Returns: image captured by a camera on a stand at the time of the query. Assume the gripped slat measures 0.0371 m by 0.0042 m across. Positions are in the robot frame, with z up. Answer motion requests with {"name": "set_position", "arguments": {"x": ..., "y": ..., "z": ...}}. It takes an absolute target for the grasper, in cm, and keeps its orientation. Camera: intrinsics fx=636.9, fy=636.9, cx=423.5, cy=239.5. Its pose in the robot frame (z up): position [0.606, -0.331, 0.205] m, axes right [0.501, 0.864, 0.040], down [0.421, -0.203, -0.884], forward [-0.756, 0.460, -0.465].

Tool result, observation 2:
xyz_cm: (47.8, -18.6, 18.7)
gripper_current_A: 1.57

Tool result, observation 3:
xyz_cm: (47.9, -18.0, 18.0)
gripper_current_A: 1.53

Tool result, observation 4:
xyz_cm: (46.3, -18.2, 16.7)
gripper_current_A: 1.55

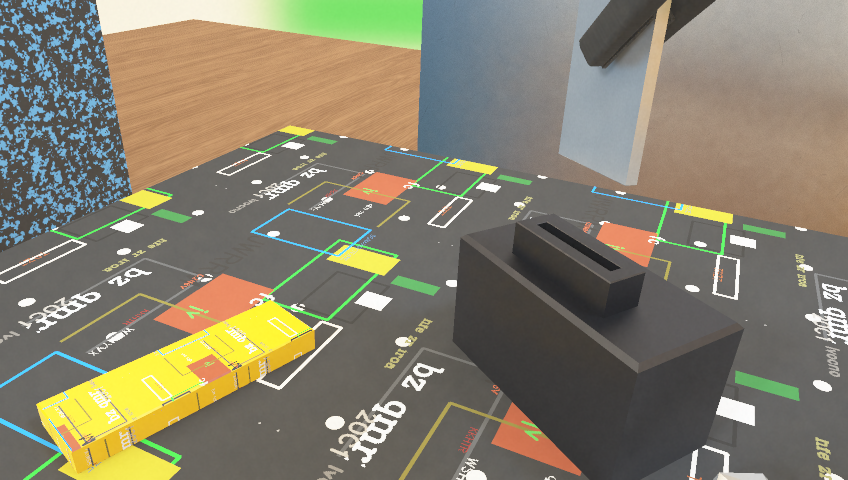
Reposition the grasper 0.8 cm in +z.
{"name": "set_position", "arguments": {"x": 46.3, "y": -18.2, "z": 17.5}}
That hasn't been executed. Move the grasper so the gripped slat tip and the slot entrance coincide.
{"name": "set_position", "arguments": {"x": 46.1, "y": -18.2, "z": 13.8}}
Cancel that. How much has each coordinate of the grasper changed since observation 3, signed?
(-1.6, -0.2, -1.3)
